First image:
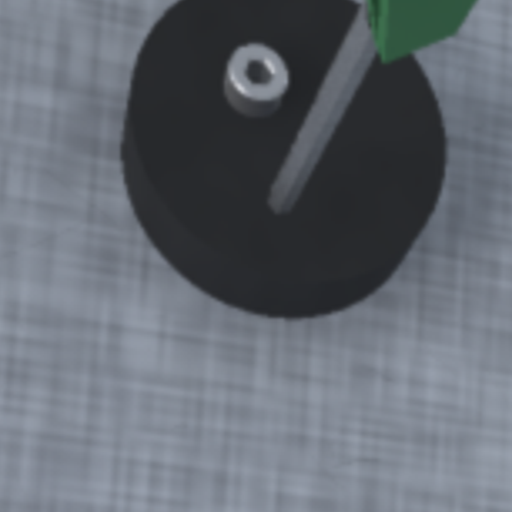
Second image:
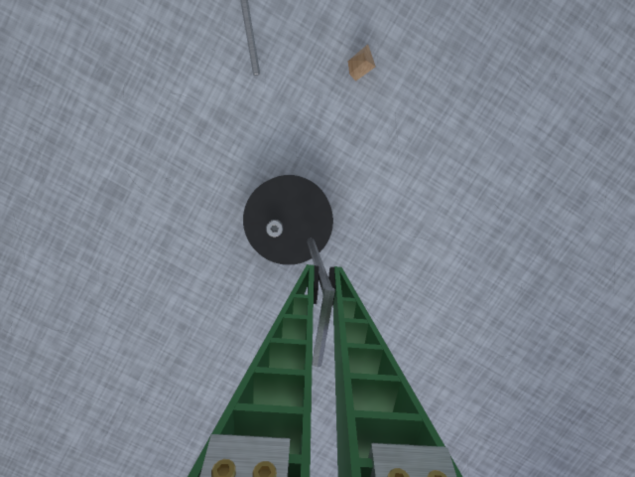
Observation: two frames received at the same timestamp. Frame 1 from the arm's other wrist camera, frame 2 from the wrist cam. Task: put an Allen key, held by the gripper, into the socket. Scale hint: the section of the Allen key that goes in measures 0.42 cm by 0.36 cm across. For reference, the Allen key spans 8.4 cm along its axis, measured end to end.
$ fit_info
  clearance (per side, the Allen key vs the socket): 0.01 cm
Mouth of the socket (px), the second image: [274, 228]
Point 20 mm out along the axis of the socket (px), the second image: [270, 235]
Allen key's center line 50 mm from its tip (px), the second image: [319, 267]

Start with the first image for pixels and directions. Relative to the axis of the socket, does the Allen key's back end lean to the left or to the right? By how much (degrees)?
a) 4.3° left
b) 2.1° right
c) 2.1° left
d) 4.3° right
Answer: b

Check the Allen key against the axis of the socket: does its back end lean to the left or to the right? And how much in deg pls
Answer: Right, 2.1°
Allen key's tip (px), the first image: [279, 201]

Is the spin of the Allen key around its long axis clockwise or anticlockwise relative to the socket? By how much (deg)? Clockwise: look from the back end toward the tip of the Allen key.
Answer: Hard to tell from this view: somewhere between 12.0° clockwise and 20.0° anticlockwise. A closer look or another angle would help.

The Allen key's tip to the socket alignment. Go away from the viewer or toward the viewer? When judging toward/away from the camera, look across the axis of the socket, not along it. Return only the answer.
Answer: Away
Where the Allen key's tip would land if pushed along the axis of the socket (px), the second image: [310, 240]
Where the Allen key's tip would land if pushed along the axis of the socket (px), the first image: [279, 202]
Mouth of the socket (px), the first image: [259, 70]
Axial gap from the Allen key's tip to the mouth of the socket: 0 mm
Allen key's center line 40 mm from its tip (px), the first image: [348, 69]
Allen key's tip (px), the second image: [310, 240]

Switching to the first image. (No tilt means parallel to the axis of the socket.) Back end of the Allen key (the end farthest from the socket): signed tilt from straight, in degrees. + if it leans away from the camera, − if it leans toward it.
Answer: -4.6°

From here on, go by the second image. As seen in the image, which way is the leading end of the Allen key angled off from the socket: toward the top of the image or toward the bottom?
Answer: top

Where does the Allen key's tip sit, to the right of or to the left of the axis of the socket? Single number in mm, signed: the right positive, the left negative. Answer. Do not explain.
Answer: 21

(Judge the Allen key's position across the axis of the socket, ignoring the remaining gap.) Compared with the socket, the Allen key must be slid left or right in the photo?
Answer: Left
